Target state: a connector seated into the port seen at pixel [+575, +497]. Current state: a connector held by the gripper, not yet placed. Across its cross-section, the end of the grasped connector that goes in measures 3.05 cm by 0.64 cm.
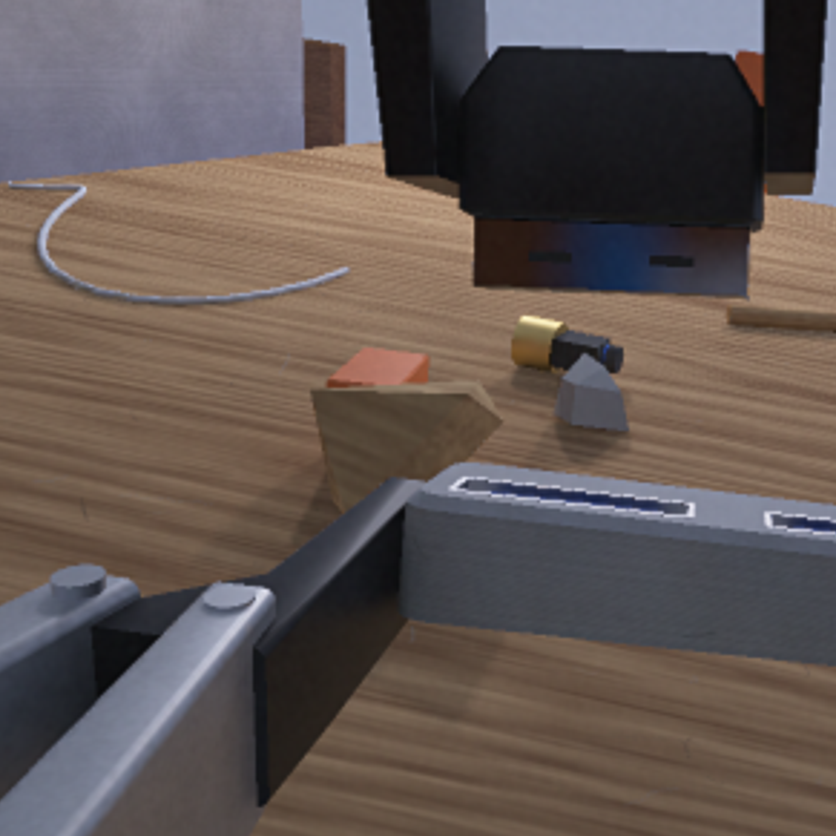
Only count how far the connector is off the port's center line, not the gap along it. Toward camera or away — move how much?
19.4 mm away from the camera.
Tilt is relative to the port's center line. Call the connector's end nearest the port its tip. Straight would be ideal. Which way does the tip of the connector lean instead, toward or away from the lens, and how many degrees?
Toward the lens, 4°
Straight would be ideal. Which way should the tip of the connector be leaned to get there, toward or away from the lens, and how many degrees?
Away from the lens, 4°
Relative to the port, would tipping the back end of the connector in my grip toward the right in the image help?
Yes
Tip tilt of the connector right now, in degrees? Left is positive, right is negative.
-5°
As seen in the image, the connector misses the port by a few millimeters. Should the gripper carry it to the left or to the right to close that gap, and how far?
To the left, 2.1 mm
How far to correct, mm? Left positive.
2.1 mm
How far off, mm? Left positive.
-2.1 mm
